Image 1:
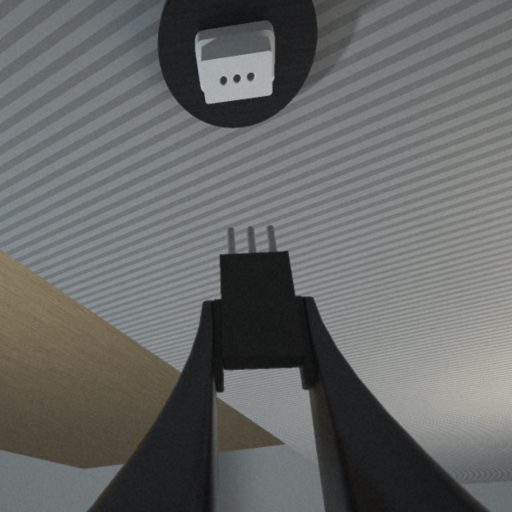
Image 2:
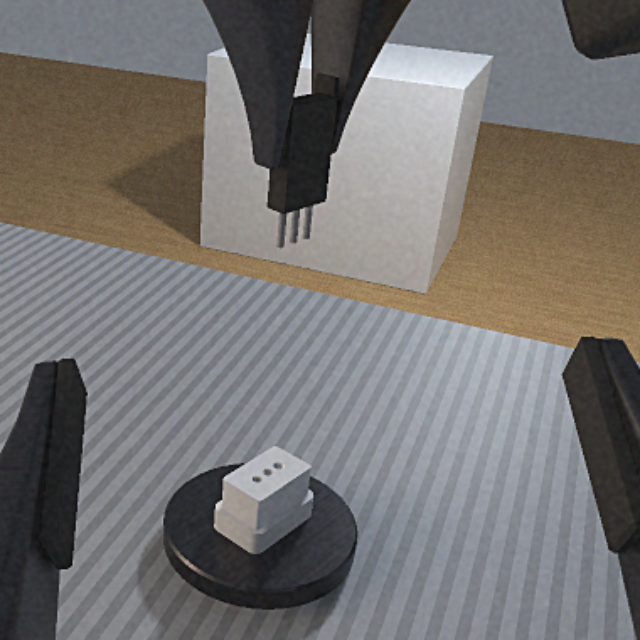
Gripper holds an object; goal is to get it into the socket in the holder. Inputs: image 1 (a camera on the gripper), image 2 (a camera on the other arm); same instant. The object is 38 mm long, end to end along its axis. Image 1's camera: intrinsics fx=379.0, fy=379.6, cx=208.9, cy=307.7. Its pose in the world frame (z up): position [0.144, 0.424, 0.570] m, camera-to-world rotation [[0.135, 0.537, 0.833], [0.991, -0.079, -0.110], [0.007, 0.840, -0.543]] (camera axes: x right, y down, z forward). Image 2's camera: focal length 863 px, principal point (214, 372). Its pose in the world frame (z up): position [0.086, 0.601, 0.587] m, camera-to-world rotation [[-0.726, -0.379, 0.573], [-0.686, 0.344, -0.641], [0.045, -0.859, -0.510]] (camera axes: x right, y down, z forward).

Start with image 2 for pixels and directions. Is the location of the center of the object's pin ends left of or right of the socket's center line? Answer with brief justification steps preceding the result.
Tip at (293, 242), socket at (267, 472)
Gap along the axis ≈ 77.6 mm
Pushed straight in, it lands at (270, 473)
Its miss has a component of 2.7 px right
Scale that way ≈ 3.19 px/mm
Offset = 2.7 / 3.19 = 0.8 mm
Final answer: Right
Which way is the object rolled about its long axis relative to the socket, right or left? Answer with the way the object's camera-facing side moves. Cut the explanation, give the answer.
Left
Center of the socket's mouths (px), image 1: (237, 78)
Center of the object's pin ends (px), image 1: (250, 229)
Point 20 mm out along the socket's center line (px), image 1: (240, 108)
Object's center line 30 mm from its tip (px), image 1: (259, 330)
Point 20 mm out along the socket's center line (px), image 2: (273, 419)
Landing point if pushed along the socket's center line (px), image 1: (236, 76)
